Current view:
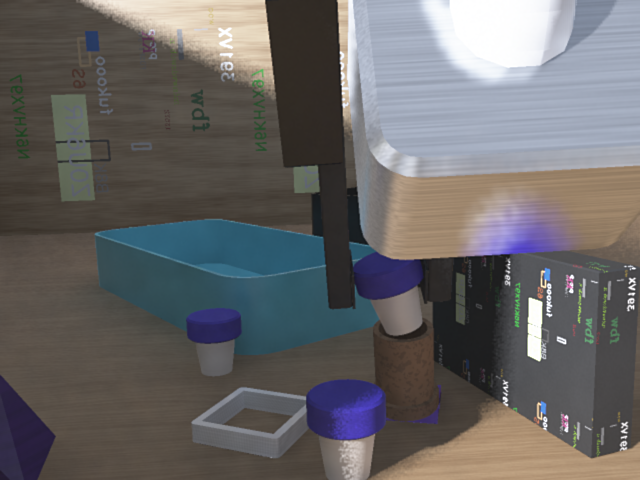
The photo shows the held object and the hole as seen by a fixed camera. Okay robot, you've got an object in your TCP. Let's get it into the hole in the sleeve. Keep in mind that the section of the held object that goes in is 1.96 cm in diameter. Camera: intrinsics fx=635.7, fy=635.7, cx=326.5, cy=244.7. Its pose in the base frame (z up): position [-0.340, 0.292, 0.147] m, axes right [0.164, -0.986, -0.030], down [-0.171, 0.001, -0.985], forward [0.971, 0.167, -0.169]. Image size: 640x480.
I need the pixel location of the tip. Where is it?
[403, 325]
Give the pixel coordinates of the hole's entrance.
[402, 327]
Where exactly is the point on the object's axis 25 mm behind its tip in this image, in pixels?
[386, 270]
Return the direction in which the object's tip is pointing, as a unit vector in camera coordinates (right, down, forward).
[0.31, 0.91, 0.28]
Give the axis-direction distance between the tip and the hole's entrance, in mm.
3.1 mm
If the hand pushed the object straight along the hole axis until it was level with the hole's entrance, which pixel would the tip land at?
[404, 332]
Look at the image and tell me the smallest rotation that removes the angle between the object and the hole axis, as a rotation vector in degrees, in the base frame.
[14, 0, 3]
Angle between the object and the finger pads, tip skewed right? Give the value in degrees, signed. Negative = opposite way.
13.8
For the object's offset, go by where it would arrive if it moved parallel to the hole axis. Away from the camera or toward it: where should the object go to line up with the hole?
Away from it
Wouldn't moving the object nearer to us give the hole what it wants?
No
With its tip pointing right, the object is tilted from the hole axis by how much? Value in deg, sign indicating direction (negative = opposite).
14.1
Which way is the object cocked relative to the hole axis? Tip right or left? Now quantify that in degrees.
Right, 14.1 deg
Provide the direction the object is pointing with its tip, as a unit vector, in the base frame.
[0.17, -0.25, -0.95]
